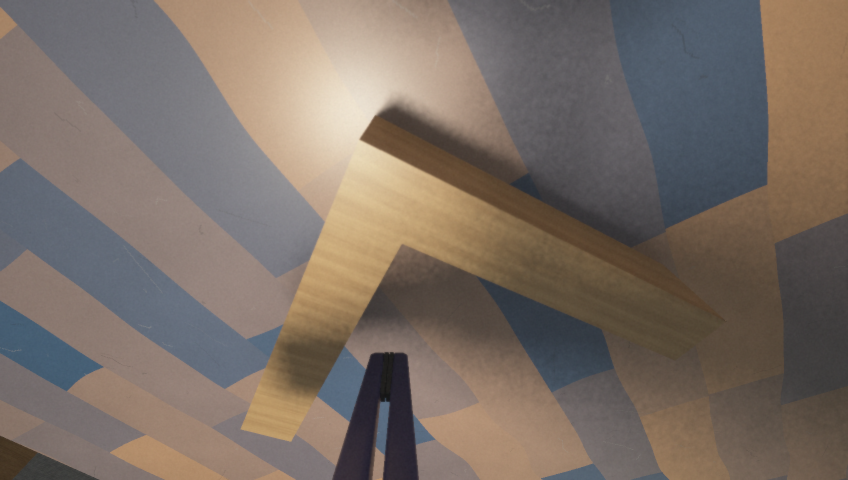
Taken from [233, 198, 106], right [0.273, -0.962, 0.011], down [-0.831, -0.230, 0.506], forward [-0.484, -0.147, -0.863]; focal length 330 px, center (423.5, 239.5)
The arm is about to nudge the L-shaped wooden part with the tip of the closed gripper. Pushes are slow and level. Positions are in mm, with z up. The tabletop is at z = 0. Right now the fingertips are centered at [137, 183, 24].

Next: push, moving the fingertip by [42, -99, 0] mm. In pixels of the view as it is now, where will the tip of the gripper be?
[696, 326]

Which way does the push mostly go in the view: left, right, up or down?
right

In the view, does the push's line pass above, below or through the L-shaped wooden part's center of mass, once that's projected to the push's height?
Below it

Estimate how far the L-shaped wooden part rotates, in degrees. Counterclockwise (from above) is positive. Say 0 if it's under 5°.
6

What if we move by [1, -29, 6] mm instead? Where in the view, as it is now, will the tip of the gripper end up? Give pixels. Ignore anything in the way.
[467, 383]

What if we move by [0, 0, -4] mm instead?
[390, 346]
